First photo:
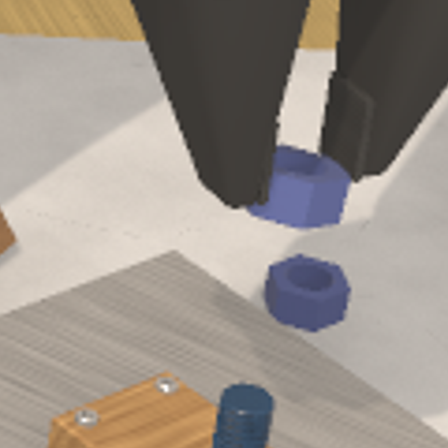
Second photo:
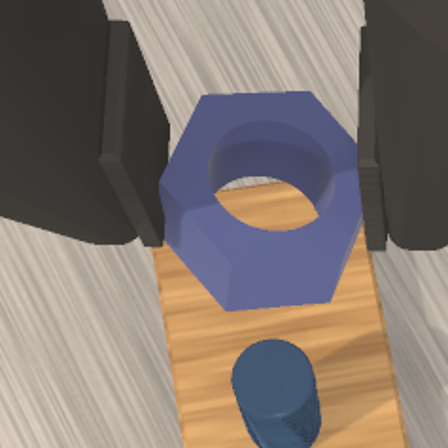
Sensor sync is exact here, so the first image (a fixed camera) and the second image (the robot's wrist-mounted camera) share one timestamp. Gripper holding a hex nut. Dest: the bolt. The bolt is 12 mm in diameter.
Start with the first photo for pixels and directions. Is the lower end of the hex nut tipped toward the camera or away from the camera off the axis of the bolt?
toward
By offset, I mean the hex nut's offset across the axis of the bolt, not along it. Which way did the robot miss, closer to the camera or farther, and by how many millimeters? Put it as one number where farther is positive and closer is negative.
+3.5 mm
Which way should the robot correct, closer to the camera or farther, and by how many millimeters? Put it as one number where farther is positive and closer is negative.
-3.5 mm
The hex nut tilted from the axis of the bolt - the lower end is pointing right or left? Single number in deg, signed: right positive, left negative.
-3
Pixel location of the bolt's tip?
(248,398)
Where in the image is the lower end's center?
(286,209)
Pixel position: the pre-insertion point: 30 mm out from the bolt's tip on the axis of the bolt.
(271,280)
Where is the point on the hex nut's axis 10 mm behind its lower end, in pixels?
(298,164)
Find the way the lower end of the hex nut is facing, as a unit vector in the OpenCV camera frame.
[-0.15, 0.89, 0.44]
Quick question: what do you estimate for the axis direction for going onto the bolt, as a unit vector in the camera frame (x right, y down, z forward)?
[-0.06, 0.80, 0.60]
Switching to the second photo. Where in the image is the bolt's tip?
(272,377)
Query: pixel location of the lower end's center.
(263,227)
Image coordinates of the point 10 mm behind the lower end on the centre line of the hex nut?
(272,176)
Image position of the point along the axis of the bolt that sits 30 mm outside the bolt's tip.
(252,300)
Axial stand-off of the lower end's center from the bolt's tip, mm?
45.2 mm
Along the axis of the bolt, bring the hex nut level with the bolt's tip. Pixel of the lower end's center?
(290,359)
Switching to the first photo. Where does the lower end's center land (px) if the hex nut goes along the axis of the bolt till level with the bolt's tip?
(251,389)
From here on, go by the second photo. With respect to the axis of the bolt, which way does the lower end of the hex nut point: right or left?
left
